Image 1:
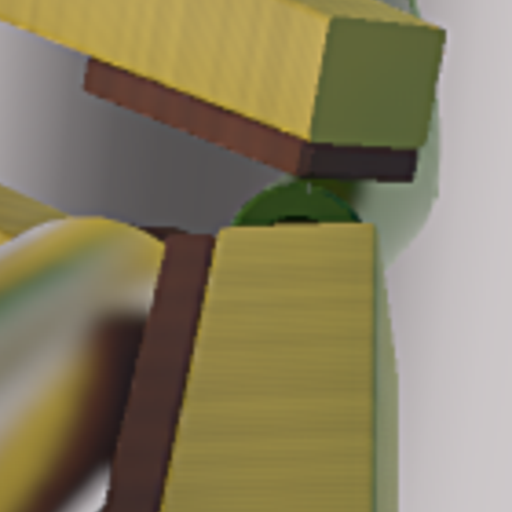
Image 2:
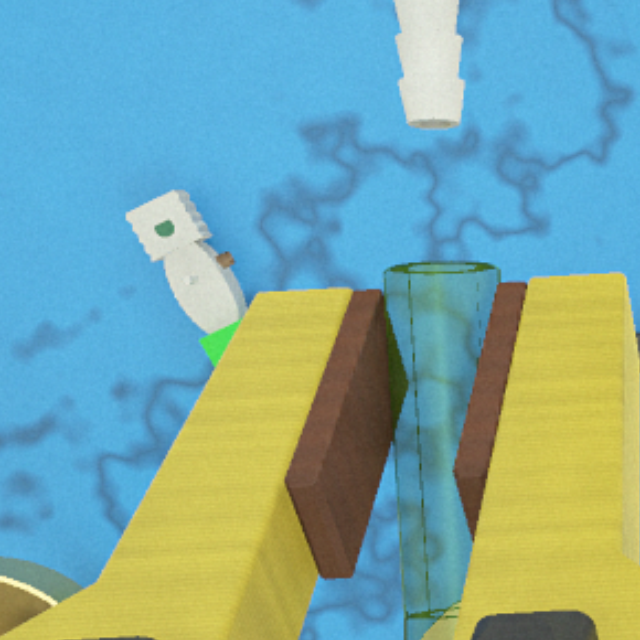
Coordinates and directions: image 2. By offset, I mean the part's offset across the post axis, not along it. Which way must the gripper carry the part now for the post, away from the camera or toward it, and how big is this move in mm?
Toward the camera, 6.2 mm.

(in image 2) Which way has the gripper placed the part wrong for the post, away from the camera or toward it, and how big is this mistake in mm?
Away from the camera, 6.2 mm.
